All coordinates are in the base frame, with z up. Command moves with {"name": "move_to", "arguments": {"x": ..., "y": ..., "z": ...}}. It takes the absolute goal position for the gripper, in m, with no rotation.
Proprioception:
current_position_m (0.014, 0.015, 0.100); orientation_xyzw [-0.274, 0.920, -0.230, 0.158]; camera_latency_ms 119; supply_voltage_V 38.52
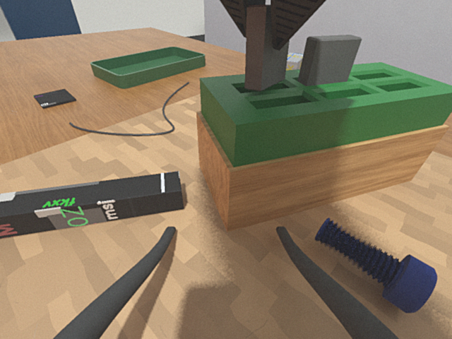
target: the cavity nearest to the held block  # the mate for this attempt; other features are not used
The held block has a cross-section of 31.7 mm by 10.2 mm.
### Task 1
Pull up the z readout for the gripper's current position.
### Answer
0.100
